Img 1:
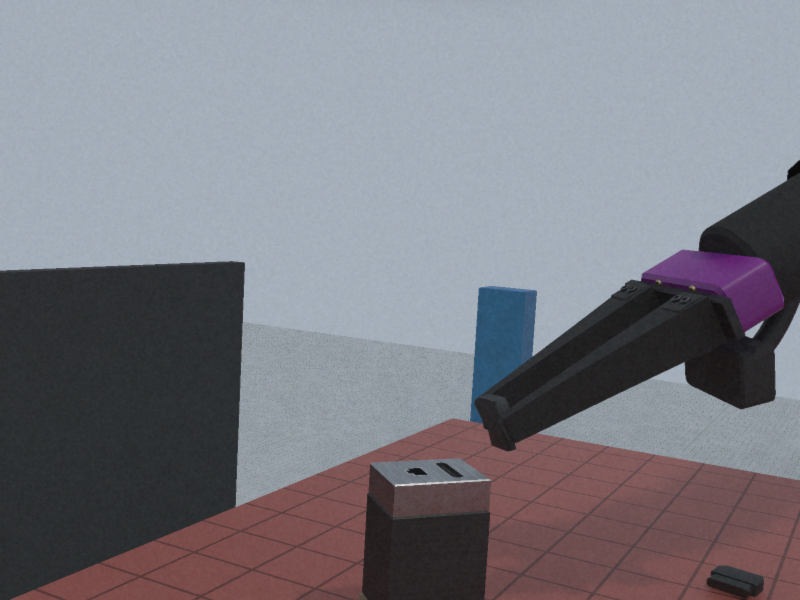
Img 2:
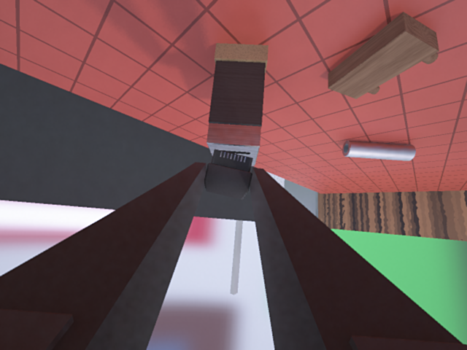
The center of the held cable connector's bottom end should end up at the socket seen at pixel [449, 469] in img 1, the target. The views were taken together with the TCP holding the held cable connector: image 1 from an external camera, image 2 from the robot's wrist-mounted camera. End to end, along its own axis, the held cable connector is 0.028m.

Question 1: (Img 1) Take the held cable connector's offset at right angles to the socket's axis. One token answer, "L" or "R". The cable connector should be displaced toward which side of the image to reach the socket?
L
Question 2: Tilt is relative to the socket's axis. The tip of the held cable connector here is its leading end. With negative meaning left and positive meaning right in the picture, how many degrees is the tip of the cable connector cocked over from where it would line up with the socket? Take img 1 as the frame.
16.8°
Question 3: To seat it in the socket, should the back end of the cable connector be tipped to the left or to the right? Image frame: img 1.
right
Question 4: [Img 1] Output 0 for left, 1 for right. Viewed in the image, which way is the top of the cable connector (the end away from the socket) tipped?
0
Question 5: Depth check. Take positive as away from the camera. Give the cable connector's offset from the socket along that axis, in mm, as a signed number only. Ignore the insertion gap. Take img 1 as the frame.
+11.8
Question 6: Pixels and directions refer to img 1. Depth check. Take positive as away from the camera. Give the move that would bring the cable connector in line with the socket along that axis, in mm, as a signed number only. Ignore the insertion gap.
-11.8
